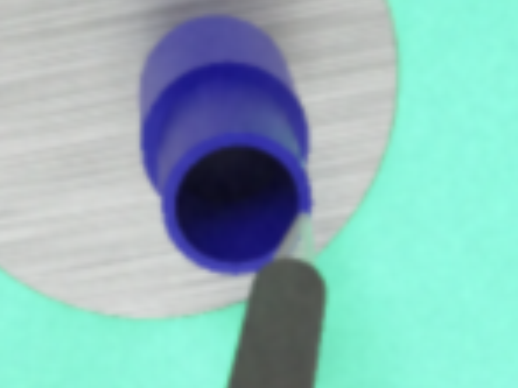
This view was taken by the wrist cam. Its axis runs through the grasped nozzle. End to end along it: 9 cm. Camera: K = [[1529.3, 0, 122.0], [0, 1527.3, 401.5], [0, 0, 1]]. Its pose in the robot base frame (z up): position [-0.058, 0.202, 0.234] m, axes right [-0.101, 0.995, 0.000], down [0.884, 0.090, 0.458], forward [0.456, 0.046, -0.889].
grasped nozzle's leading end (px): (303, 217)
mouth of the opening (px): (236, 205)
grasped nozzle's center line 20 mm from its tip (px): (289, 290)
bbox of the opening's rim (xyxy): [174, 145, 299, 263]
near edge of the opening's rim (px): (221, 147)
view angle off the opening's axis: 20°
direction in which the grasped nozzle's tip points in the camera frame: [0.17, -0.45, 0.88]
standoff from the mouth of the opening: 2 mm
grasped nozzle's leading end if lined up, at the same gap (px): (237, 211)

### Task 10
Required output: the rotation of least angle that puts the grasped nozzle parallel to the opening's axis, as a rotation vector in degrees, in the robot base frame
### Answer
[-10, -1, 0]

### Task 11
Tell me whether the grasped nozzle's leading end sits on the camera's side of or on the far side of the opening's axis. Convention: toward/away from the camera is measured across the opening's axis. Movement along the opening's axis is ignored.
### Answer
far side

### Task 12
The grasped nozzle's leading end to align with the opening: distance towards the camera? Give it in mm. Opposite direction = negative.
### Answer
+3

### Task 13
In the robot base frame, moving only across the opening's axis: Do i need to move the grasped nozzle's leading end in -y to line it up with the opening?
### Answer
yes

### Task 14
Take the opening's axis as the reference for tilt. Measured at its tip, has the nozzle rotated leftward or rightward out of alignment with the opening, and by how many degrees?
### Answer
Rightward, 10°

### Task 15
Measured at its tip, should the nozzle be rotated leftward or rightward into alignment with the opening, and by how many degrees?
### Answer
Leftward, 10°

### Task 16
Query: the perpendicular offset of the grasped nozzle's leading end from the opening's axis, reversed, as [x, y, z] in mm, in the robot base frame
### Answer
[0.0, -7.1, 0.0]

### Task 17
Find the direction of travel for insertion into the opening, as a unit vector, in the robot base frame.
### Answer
[0.00, 0.00, -1.00]
